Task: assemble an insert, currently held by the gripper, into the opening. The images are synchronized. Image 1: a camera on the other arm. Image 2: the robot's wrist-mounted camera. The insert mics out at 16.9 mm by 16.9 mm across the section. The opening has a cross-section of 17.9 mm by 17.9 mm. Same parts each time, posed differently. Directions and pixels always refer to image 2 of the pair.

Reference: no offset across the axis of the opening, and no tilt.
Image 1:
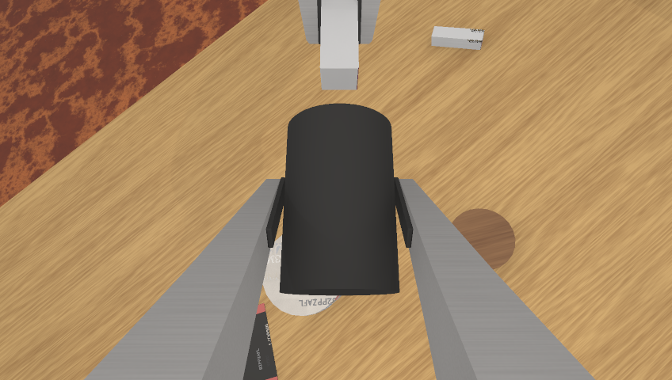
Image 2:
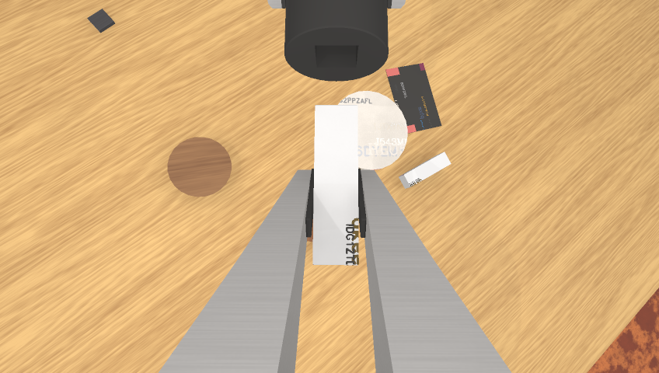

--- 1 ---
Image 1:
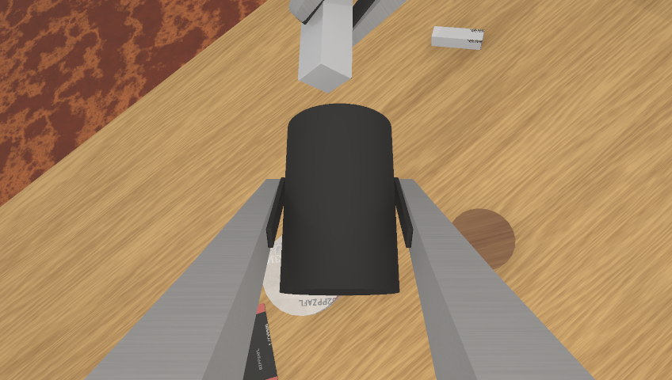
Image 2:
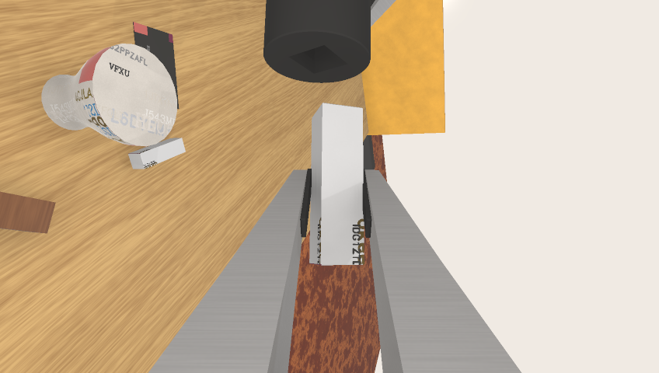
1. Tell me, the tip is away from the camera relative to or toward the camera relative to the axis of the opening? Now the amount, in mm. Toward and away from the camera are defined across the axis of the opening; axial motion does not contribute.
Away, 2.4 mm
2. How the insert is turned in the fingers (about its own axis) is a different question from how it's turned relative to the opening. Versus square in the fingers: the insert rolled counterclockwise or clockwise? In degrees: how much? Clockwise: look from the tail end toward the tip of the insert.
Clockwise, 18°
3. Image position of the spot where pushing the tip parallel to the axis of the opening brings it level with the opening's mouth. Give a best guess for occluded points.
(337, 63)

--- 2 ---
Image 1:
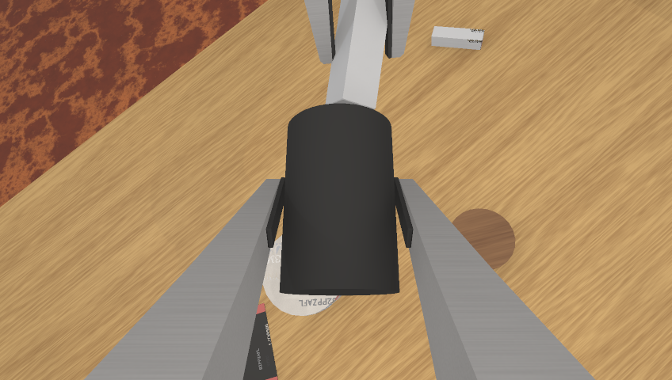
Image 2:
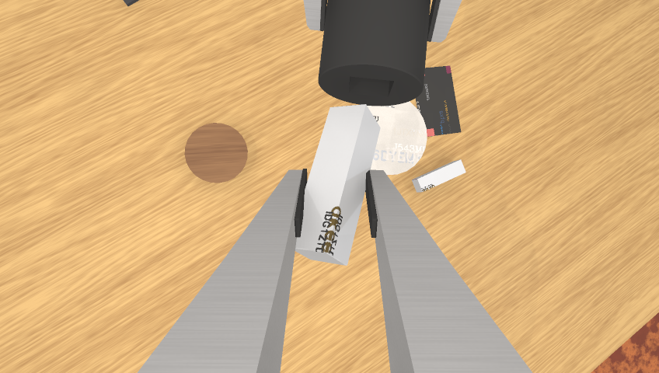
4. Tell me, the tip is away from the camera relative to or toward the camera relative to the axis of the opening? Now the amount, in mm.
Away, 3.2 mm
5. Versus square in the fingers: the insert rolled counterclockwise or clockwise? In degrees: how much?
Counterclockwise, 27°
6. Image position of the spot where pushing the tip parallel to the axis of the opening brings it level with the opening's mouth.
(358, 89)

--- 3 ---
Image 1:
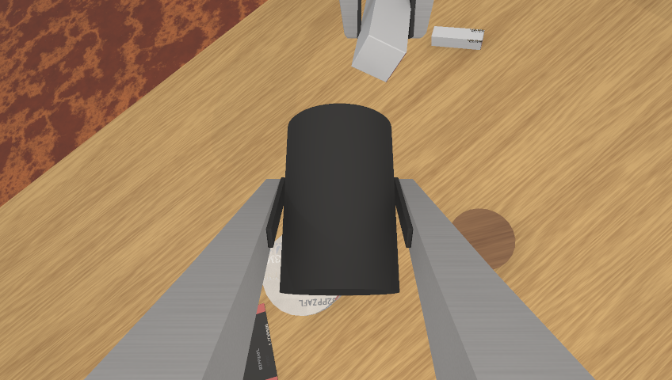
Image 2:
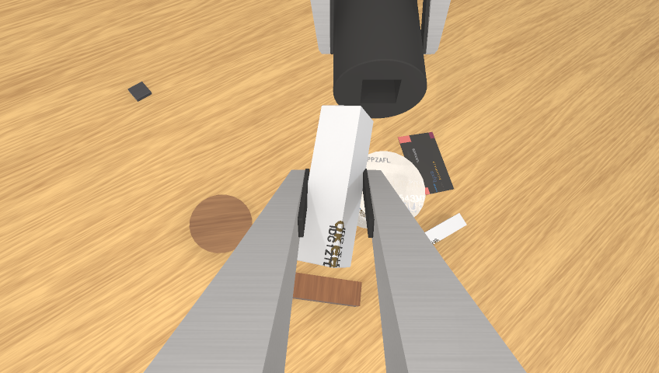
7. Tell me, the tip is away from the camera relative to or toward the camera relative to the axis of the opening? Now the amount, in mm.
Toward, 17.6 mm
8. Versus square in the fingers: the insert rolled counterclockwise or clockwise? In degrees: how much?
Counterclockwise, 22°
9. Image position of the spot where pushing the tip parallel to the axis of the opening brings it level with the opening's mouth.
(347, 68)

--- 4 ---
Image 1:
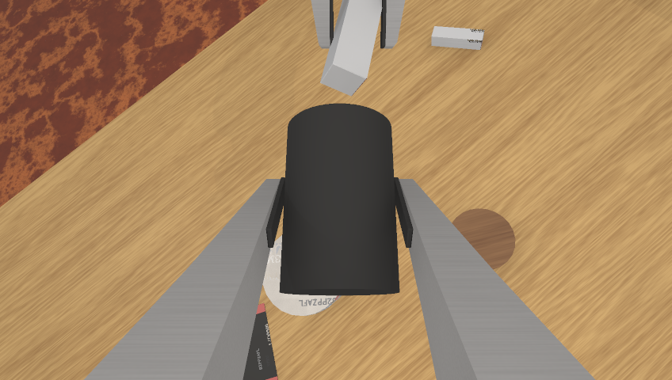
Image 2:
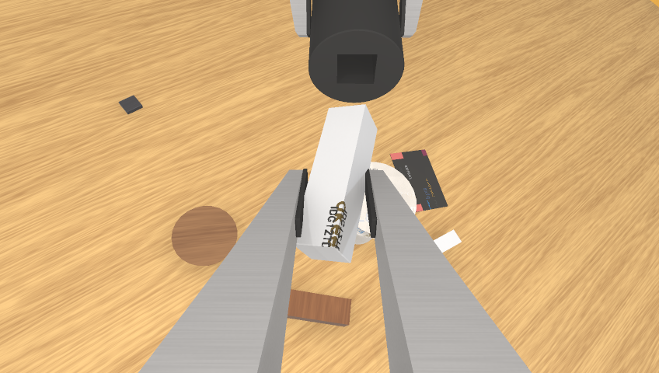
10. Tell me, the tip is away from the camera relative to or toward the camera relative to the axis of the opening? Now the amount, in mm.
Away, 2.9 mm
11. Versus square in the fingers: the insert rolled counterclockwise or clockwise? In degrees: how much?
Counterclockwise, 23°
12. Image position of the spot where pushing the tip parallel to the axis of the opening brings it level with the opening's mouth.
(352, 74)
